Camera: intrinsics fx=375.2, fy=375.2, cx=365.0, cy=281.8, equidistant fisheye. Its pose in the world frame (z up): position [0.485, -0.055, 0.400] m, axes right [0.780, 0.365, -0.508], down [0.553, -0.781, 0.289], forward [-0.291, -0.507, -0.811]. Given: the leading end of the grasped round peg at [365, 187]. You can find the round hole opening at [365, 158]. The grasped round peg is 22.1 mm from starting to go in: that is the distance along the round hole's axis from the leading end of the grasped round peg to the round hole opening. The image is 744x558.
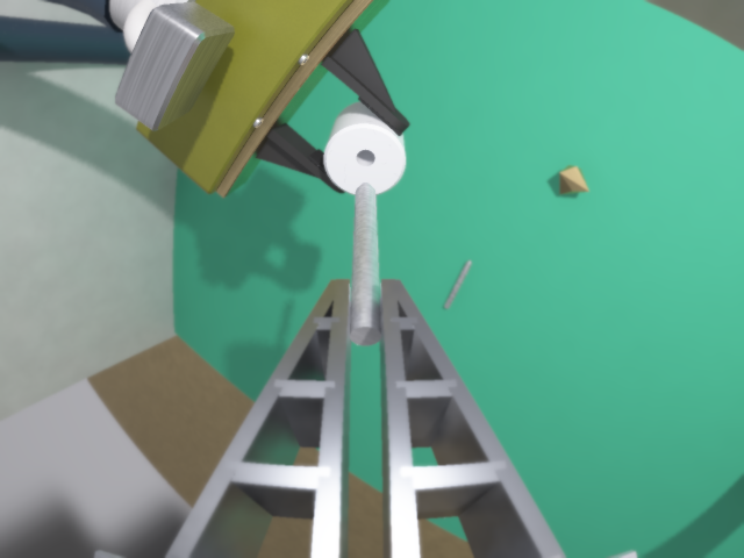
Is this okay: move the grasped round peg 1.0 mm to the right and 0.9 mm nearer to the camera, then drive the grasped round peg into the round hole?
No. That move goes the wrong way. Tilt the grasped round peg's back end 3° to the left, pivoting on its tip. Shift the grasped round peg 1.0 mm to the left and 0.9 mm nearer to the camera. Then guide it straight in.
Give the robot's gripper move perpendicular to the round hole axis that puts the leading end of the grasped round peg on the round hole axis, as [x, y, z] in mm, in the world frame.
[-0.9, 0.6, 0.8]
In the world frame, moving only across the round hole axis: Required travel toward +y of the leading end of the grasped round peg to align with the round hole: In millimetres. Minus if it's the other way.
0.6
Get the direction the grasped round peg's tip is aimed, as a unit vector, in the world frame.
[-0.59, 0.18, -0.78]
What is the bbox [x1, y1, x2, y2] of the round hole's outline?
[356, 149, 375, 166]
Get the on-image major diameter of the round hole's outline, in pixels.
19 px
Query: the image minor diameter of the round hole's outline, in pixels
17 px
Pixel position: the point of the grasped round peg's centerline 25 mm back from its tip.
[365, 228]
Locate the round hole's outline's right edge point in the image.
[375, 159]
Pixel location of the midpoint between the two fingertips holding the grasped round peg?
[365, 303]
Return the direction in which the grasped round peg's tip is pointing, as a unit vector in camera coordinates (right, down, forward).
[0.00, -0.70, 0.72]
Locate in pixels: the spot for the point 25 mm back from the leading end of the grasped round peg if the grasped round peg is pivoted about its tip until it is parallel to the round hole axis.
[361, 228]
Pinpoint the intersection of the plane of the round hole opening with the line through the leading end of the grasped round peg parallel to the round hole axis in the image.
[368, 160]
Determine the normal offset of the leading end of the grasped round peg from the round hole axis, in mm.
1.3 mm
